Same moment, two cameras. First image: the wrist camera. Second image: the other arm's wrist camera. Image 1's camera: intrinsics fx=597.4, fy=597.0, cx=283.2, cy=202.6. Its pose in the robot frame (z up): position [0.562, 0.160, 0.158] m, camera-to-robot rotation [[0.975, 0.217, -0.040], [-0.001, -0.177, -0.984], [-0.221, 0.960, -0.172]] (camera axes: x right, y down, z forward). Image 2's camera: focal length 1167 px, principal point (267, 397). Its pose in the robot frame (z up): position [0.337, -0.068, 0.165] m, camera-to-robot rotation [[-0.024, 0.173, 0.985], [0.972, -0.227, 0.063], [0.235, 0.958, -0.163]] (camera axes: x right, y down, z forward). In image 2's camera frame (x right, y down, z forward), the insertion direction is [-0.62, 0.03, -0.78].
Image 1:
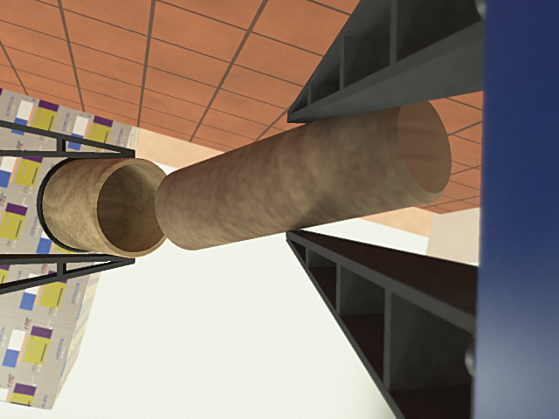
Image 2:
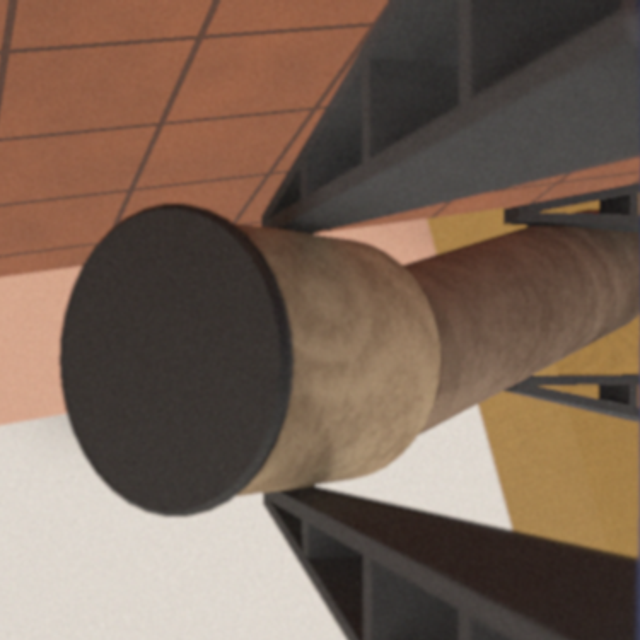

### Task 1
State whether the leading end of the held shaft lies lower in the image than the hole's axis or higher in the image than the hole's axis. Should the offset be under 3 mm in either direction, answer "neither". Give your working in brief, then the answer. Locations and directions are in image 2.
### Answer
Tip at (380, 360), hole at (336, 360)
Gap along the axis ≈ 20.4 mm
Pushed straight in, it lands at (305, 360)
Its miss has a component of 0.6 px toward the bottom of the picture
Scale that way ≈ 6.79 px/mm
Offset = 0.6 / 6.79 = 0.1 mm
So: neither
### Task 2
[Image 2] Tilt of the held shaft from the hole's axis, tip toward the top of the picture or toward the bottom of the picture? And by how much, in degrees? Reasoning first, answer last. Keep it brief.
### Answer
Tip at (380, 360)
50 mm back along its center line: (515, 303)
If it were straight, that would be at (518, 359)
The difference has a component of 55.5 px toward the top of the picture
At about 5.12 px/mm, that's 55.5 / 5.12 = 10.8 mm
Its back end leans asin(10.8 / 50) = 12° that way, so its tip points toward the bottom of the picture
So: Down, 12°
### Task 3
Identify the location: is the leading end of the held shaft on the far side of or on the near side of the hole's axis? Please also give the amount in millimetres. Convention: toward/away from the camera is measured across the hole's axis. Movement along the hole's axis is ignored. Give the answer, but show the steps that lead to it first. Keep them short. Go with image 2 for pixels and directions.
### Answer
Image 2: tip at (380, 360), hole at (336, 360)
Image 1: tip at (186, 210), hole at (136, 208)
Let g be the gap along the axis, d the offset away from image 2's camera, and s the offset downward in image 2
s ≈ 0.1 mm
In image 2 it looks 7.1 mm out along the axis: 0.57 g - 0.82 d = 7.1
In image 1 it looks 15.9 mm out along the axis: 0.55 g + 0.83 d + 0.08 s = 15.9
Solving: g = 20.5 mm, d = 5.6 mm
So: Far side, 5.6 mm
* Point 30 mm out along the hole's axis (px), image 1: (191, 212)
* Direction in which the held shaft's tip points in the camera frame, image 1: [-0.72, 0.18, 0.67]
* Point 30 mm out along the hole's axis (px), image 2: (439, 359)
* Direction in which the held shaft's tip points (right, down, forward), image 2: [-0.60, 0.24, -0.76]
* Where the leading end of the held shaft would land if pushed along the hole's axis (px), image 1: (150, 207)
